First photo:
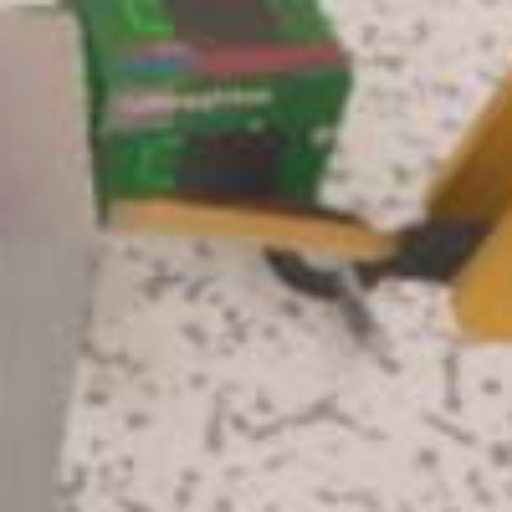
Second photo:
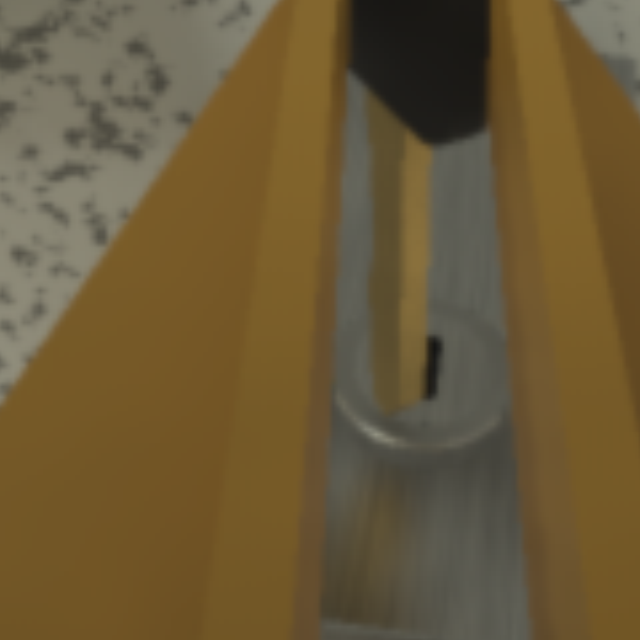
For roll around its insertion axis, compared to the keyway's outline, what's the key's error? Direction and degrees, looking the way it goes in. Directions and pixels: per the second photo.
Counterclockwise 35°
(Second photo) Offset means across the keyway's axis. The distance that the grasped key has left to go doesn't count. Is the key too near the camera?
Yes
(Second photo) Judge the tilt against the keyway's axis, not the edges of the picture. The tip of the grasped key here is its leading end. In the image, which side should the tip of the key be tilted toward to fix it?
Left
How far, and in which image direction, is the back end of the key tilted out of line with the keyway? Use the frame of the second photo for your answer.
3° to the left
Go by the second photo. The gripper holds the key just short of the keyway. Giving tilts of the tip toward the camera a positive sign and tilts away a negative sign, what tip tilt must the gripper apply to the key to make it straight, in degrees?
-11°
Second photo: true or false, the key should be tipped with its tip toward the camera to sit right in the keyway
false
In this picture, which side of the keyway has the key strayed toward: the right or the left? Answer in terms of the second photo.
It has strayed toward the left.
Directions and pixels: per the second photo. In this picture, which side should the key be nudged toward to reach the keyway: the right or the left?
It should be nudged toward the right.
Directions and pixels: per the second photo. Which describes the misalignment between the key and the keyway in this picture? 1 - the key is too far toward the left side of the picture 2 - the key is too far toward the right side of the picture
1
